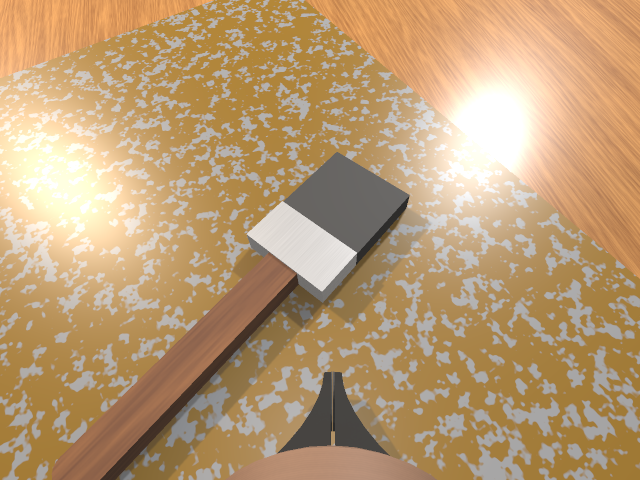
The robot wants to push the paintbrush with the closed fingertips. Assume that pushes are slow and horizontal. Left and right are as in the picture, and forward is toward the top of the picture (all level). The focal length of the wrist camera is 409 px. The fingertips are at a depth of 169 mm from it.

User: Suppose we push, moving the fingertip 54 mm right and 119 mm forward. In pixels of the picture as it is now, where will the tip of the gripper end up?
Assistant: (426, 156)

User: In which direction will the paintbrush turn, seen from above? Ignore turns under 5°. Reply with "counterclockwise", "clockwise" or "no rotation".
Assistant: no rotation
